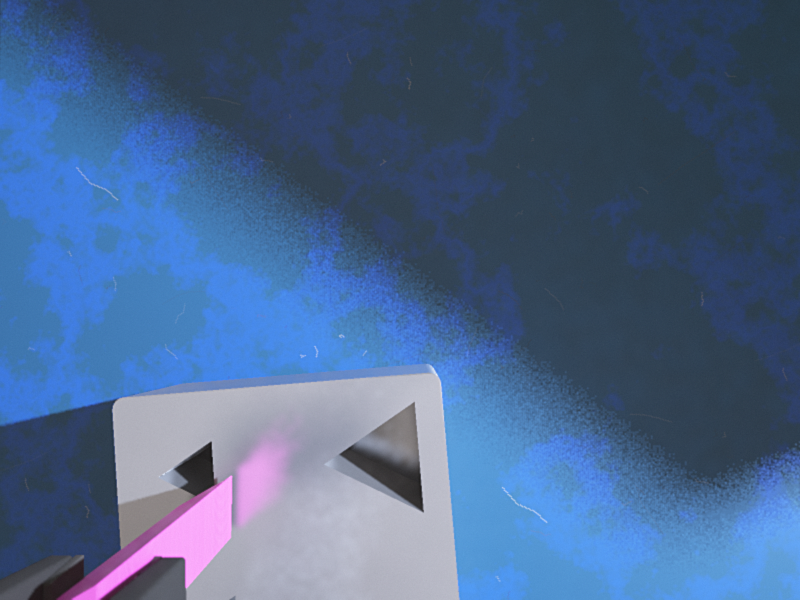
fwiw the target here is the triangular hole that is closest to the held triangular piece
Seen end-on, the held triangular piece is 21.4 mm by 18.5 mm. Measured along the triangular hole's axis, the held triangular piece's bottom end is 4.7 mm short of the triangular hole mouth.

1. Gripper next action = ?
Twist the held triangular piece 5° anticlockwise, as seen from its rear end. Shift the held triangular piece 0.0083 m to the left and 0.0099 m toward the top of the picture. Then guide it straight in.
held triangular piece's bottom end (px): [213, 506]
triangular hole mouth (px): [195, 474]
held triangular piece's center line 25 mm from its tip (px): [188, 528]
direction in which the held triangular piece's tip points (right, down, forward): [0.02, 0.05, 1.00]
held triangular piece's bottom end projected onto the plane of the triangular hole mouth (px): [217, 502]
